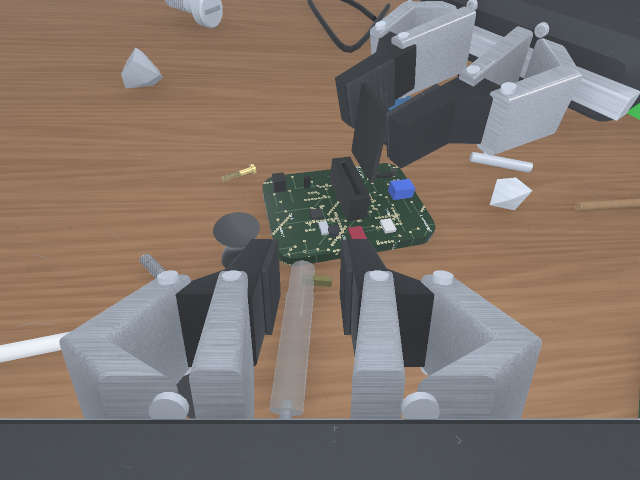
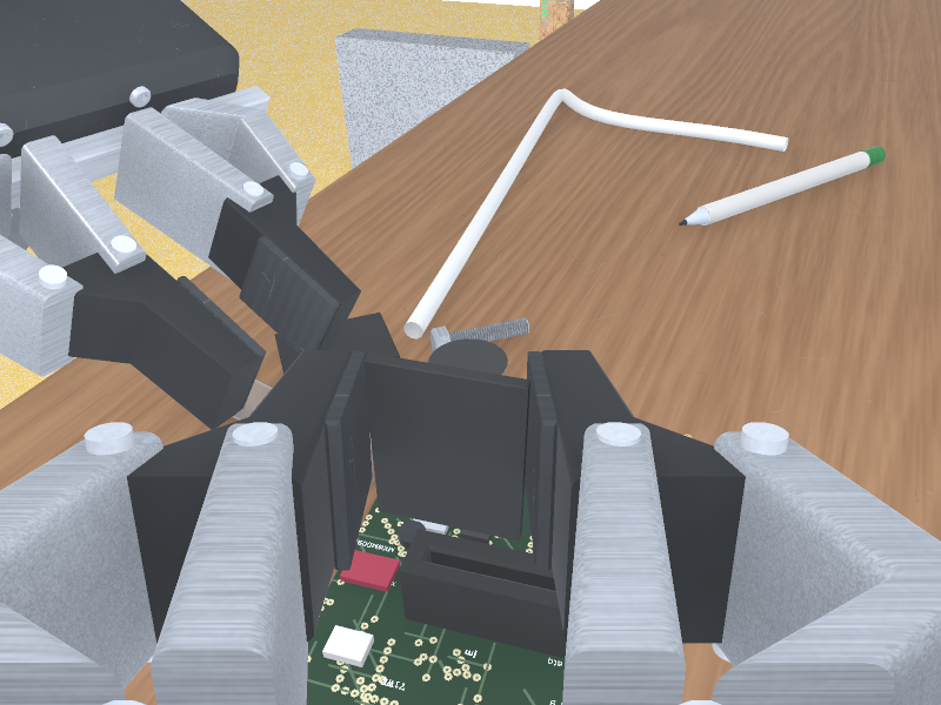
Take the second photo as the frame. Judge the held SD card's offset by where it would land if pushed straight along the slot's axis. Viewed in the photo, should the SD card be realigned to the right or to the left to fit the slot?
Right
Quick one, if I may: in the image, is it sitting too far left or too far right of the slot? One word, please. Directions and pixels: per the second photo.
left
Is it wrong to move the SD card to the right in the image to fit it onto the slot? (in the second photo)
No
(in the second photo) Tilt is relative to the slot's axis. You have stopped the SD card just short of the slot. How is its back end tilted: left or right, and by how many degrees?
Right, 2°
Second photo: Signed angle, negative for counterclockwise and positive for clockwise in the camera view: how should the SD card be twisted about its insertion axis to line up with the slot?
2°
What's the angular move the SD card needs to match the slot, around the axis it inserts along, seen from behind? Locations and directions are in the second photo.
2 degrees clockwise
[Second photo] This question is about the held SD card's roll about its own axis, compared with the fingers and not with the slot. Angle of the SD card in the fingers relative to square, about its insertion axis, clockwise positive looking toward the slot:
+15°
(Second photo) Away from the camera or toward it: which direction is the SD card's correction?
Toward the camera.
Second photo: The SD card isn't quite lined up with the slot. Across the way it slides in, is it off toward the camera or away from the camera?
away
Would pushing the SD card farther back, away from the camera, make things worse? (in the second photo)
Yes
